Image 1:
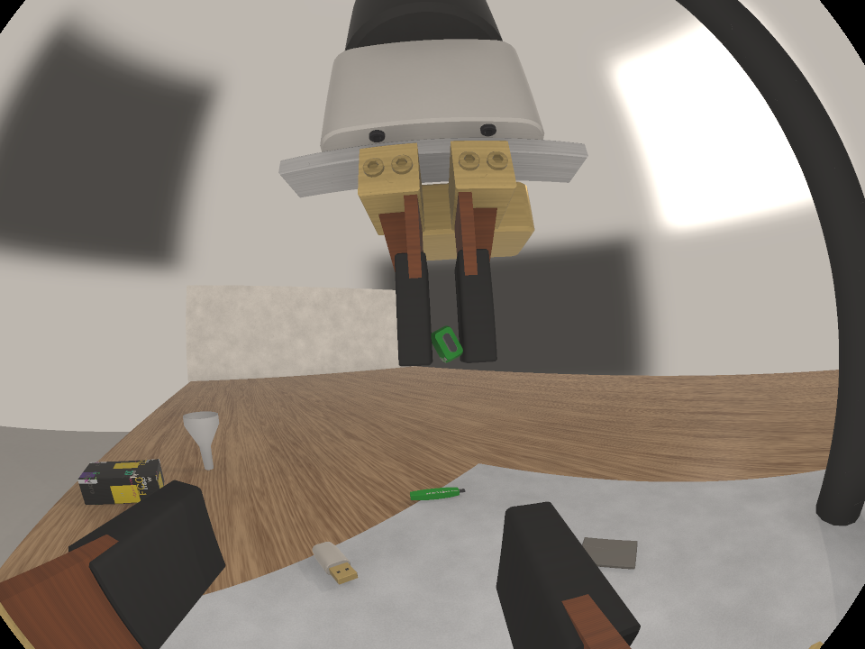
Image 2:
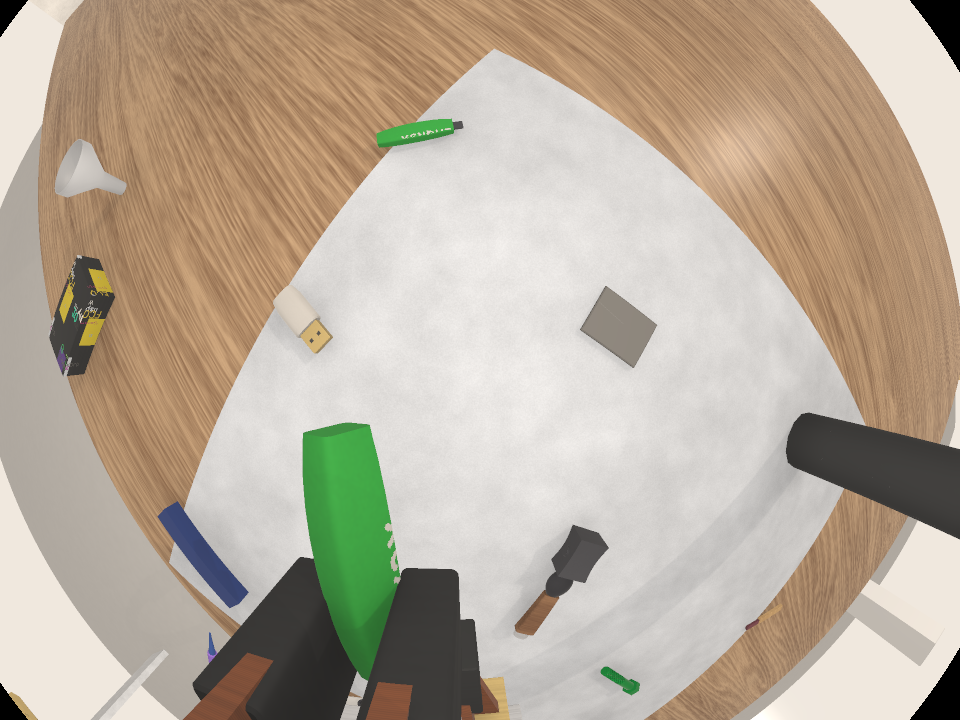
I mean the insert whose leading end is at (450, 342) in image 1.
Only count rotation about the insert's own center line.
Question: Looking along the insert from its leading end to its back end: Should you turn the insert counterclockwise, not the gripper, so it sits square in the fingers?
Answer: No
